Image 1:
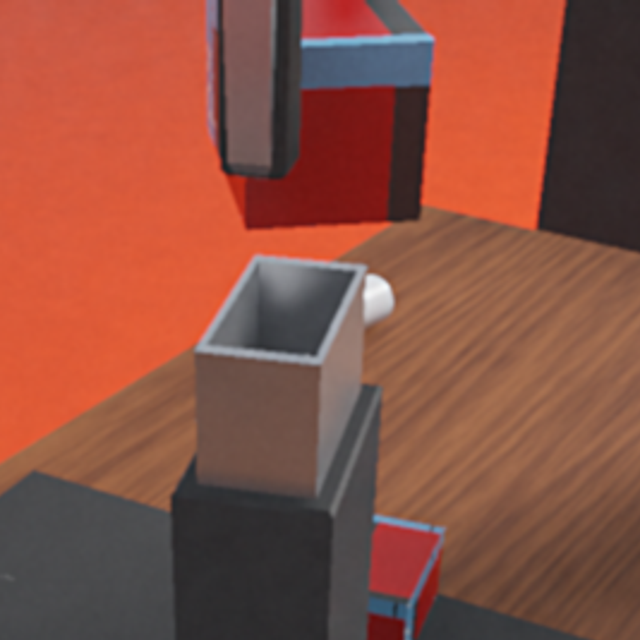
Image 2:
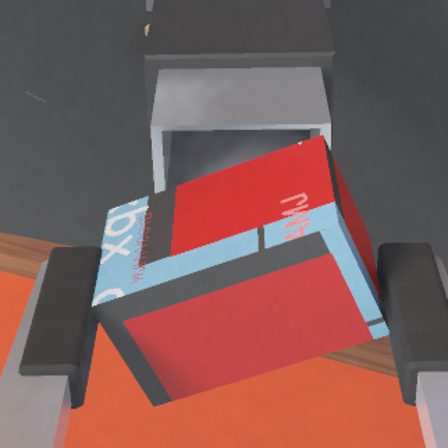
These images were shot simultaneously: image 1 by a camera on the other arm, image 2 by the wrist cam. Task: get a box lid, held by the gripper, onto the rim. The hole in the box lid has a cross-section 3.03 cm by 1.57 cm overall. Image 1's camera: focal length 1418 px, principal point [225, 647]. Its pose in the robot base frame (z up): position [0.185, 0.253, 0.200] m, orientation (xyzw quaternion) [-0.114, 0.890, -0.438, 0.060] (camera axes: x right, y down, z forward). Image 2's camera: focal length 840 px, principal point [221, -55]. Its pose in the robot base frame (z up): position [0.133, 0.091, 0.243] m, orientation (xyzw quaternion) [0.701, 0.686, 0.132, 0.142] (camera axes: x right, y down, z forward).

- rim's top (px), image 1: [285, 306]
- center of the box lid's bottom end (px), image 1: [306, 173]
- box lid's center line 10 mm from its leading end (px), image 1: [308, 85]
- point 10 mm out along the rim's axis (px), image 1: [287, 227]
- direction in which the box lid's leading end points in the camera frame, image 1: [0.01, 0.79, 0.61]
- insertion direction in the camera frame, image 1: [0.01, 0.79, 0.61]
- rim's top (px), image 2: [241, 163]
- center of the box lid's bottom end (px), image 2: [239, 220]
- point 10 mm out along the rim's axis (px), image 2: [242, 202]
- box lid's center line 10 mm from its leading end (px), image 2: [240, 270]
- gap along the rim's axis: 0.0165 m
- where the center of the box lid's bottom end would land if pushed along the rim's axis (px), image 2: [238, 153]
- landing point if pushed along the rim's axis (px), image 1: [302, 306]

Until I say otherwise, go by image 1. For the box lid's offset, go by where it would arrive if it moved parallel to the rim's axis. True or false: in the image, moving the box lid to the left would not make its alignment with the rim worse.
True

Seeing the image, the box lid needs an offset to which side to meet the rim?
The left

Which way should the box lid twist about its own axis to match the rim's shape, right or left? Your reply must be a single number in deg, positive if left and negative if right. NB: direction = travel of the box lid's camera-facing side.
22

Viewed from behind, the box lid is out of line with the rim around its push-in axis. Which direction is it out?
Counterclockwise

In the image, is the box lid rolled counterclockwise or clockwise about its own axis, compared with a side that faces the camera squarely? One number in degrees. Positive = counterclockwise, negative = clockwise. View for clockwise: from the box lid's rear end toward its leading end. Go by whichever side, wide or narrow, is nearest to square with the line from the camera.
10

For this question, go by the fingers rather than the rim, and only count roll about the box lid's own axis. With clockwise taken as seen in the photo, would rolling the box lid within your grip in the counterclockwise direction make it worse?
Yes

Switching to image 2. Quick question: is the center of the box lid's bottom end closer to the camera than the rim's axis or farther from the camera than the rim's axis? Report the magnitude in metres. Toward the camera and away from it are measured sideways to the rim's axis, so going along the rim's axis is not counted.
0.0021 m closer

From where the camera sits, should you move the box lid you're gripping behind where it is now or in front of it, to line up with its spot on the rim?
Behind
